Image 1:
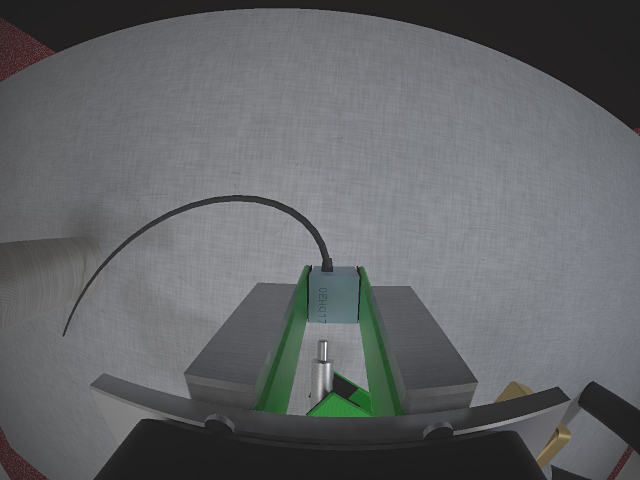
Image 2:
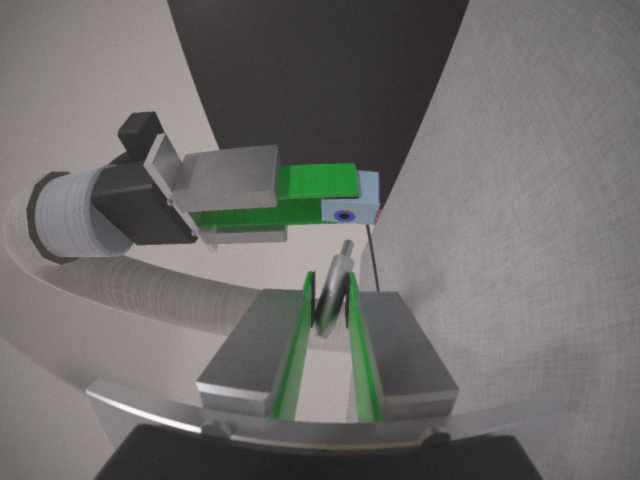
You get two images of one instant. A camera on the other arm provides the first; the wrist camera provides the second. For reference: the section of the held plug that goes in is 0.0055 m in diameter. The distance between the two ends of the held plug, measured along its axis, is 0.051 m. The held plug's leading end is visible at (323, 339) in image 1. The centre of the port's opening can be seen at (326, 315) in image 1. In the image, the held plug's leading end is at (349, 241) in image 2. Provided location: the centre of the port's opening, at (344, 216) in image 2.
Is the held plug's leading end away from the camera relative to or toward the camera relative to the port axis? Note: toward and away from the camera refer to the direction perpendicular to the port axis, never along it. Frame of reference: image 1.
away
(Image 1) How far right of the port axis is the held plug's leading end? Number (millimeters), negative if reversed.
-1.1
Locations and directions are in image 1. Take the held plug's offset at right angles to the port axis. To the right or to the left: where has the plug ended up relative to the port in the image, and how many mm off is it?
To the left, 1.1 mm
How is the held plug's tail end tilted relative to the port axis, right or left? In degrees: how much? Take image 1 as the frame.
0 deg
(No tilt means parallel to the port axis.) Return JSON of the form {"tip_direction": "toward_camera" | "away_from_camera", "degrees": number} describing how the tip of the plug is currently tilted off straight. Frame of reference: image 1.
{"tip_direction": "away_from_camera", "degrees": 12}
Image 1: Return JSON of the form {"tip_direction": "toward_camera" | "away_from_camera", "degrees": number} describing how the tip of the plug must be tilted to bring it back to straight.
{"tip_direction": "toward_camera", "degrees": 12}
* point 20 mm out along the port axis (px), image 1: (325, 353)
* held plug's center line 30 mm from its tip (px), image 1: (321, 394)
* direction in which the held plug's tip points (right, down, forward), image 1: [0.02, -0.99, 0.16]
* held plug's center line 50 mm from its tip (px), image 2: (320, 334)
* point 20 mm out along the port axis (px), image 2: (341, 249)
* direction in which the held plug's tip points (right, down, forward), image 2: [0.30, -0.85, 0.44]
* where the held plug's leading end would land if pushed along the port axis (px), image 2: (350, 218)
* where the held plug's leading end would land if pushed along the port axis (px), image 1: (323, 313)
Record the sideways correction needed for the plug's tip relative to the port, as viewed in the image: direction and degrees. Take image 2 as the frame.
Left, 12°
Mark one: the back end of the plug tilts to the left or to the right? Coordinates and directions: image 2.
left
